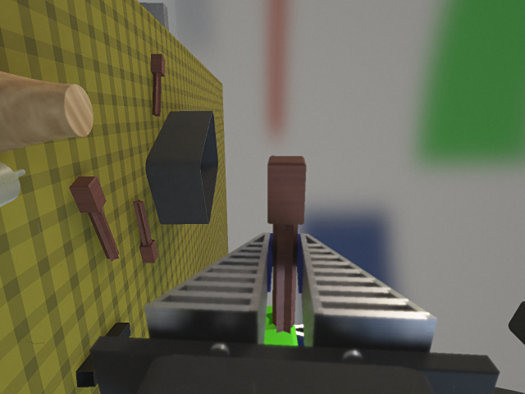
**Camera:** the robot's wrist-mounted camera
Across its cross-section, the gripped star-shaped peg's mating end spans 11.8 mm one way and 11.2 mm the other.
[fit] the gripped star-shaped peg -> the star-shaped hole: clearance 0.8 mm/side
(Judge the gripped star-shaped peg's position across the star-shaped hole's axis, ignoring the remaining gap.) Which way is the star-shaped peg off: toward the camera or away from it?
Toward the camera, 9.2 mm.
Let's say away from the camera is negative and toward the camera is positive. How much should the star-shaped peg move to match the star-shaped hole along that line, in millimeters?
-9.2 mm
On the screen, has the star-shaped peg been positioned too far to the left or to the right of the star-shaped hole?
It has been positioned too far to the right.
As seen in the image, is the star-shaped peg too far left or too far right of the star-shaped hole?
Too far right
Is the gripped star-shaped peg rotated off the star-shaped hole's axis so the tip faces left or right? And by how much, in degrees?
Left, 8°
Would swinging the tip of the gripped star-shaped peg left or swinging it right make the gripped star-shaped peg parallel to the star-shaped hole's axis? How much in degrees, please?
Right, 8°
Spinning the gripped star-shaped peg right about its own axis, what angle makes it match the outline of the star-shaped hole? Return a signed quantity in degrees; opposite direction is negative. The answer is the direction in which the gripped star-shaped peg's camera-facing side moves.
0
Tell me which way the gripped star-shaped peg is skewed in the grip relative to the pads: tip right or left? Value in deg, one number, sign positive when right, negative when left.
0
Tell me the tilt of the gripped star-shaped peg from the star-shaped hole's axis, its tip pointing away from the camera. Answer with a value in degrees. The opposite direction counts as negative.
0
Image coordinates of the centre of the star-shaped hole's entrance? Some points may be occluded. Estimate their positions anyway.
(276, 316)
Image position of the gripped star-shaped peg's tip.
(283, 326)
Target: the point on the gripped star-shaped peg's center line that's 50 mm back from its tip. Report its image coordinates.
(285, 240)
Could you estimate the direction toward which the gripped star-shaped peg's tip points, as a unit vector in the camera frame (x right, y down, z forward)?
[0.01, 0.94, 0.33]
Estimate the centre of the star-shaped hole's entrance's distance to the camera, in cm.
18.2 cm
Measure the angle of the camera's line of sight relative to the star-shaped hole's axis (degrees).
49°
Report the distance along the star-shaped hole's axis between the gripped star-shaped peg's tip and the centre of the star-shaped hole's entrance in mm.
1.0 mm
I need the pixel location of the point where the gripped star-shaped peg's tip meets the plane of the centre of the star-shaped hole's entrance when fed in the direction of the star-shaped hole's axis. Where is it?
(283, 328)
